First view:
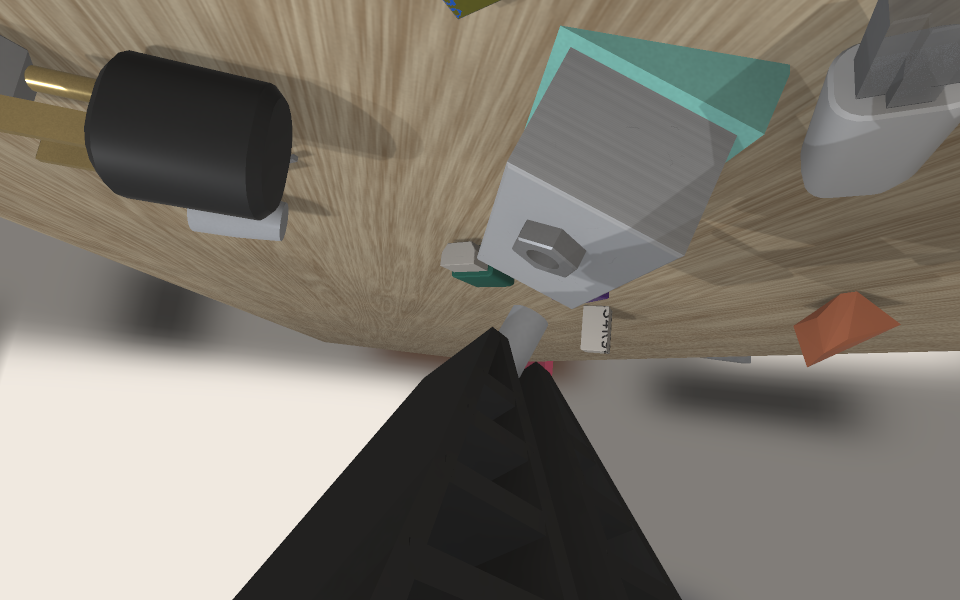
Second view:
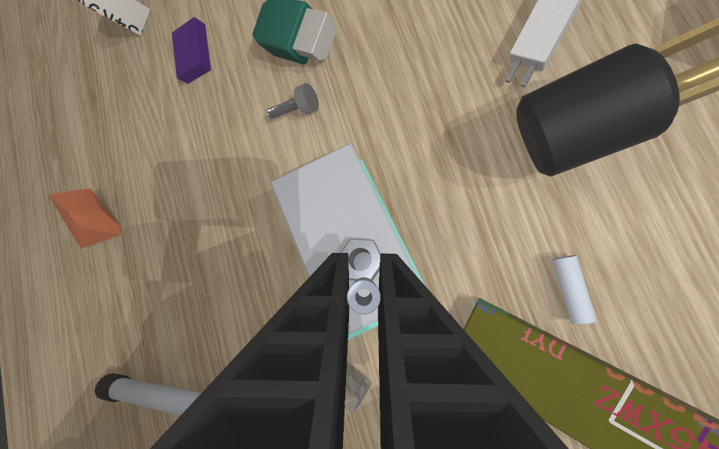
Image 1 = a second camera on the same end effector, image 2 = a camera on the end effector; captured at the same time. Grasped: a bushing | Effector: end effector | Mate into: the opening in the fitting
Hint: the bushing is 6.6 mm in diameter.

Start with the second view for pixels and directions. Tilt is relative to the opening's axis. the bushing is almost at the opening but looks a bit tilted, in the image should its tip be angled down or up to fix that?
its tip should be angled down.

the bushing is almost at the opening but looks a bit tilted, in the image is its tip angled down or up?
its tip is angled up.

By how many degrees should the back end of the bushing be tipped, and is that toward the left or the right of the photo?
6°, toward the left.

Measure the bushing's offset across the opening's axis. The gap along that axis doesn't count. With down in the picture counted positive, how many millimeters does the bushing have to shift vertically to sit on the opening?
-9.3 mm
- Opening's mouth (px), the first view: [542, 259]
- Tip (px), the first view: [530, 316]
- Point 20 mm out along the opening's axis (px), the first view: [495, 351]
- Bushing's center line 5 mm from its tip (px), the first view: [516, 341]
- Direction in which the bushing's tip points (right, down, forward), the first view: [0.50, -0.81, 0.30]
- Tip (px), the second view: [363, 290]
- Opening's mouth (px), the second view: [360, 259]
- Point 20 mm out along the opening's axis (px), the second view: [350, 250]
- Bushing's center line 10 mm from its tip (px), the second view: [363, 293]
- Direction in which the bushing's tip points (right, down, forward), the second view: [0.01, 0.13, 0.99]
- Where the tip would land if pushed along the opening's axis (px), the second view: [368, 290]
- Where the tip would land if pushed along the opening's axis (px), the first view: [563, 250]
